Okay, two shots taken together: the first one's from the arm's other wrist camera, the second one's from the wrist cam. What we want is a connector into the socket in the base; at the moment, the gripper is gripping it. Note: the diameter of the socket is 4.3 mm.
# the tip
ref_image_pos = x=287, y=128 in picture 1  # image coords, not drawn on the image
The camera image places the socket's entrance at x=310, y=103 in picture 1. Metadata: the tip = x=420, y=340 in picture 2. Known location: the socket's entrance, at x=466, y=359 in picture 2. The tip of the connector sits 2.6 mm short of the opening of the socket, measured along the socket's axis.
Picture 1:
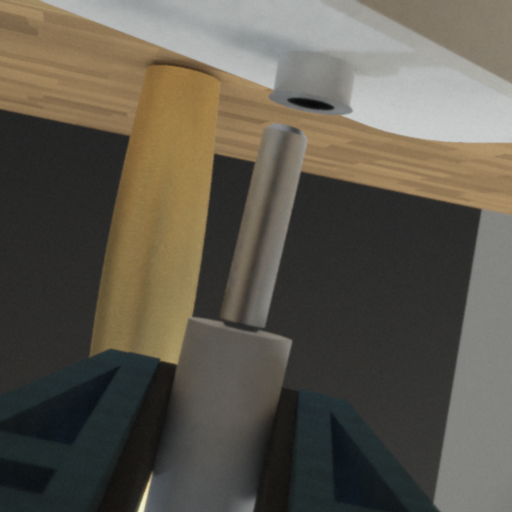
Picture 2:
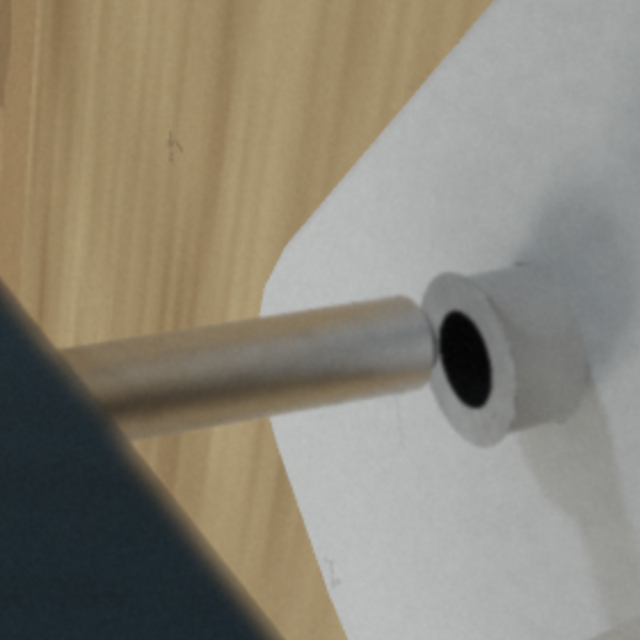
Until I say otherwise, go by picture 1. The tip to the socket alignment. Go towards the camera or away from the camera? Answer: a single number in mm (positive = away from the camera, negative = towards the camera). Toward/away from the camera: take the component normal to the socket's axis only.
0.4
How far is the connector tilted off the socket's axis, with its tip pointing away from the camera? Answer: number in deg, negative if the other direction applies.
0
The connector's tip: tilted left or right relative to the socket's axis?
Right
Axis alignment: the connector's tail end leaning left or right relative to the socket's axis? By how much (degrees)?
Left, 4°
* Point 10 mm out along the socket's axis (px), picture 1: x=292, y=215
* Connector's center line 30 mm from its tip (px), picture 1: x=209, y=463
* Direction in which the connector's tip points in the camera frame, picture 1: [0.22, -0.97, 0.01]
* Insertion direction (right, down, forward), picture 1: [0.16, -0.99, 0.00]
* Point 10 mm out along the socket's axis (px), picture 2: x=253, y=409
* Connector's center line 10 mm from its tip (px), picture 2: x=202, y=377
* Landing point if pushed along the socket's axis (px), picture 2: x=473, y=328
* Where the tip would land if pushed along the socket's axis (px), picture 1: x=291, y=99
